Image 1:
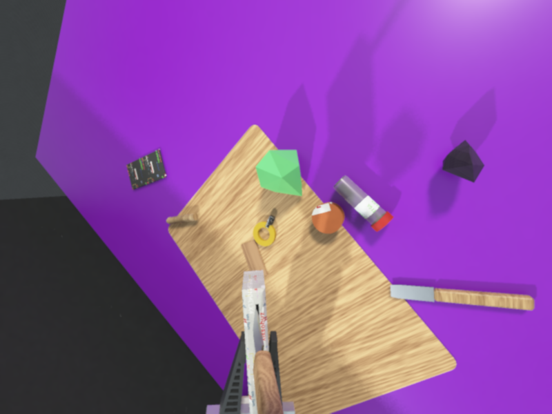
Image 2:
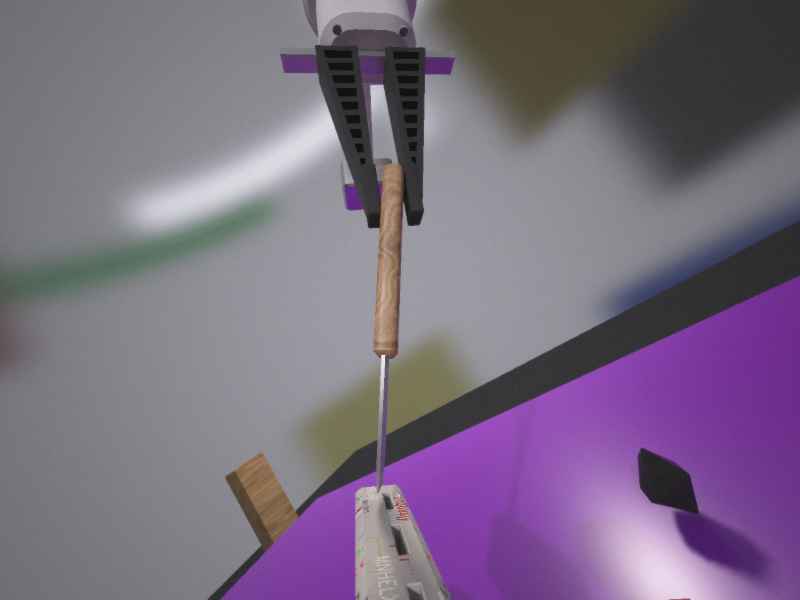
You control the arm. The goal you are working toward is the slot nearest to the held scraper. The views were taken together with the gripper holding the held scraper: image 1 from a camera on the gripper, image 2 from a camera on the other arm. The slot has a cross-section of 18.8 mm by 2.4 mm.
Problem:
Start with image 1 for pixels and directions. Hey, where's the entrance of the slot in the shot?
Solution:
(257, 315)
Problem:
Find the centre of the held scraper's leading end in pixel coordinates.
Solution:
(254, 318)
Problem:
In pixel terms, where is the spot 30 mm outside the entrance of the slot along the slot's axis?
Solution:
(258, 339)
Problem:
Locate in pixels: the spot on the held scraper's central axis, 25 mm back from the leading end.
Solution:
(257, 337)
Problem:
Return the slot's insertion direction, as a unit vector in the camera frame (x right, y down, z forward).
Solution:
[-0.09, -0.07, 0.99]
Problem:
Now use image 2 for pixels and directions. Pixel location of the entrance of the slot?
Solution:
(388, 500)
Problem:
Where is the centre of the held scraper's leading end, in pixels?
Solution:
(379, 487)
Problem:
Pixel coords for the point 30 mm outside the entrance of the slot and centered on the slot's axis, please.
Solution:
(384, 410)
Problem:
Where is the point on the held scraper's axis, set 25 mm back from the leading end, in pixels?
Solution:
(383, 413)
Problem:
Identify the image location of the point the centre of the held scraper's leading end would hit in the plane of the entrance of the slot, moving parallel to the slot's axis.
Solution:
(380, 500)
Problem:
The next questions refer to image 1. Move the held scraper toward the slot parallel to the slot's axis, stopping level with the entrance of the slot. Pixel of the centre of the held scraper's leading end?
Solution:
(254, 315)
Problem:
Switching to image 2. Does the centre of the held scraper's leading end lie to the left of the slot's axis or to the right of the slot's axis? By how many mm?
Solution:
3 mm left
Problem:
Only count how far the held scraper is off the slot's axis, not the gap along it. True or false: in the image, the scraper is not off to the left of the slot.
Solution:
False
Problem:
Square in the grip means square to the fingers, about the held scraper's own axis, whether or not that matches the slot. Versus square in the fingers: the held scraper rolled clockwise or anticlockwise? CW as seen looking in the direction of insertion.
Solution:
clockwise
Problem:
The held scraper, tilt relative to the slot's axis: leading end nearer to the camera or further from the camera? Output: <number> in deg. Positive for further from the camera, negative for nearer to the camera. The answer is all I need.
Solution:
0
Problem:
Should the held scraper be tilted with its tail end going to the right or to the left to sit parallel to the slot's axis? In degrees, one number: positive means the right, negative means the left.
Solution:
-5
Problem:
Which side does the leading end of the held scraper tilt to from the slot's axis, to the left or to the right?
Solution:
left
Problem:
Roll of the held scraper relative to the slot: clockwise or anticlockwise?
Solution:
clockwise
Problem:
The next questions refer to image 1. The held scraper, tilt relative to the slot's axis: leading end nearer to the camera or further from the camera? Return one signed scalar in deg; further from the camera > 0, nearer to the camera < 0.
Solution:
0
